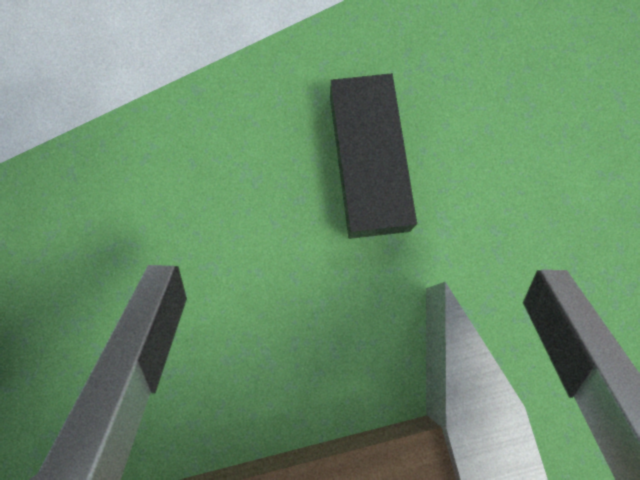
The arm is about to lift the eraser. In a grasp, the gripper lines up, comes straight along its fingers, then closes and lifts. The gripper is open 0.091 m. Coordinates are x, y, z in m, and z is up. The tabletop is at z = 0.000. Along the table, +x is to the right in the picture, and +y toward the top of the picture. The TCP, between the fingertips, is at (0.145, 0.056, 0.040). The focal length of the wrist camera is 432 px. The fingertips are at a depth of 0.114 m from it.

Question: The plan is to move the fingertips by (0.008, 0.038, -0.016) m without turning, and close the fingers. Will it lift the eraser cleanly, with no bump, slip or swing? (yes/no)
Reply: no

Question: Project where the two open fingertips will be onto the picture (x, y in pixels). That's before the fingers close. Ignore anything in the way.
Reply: (232, 167) and (520, 171)
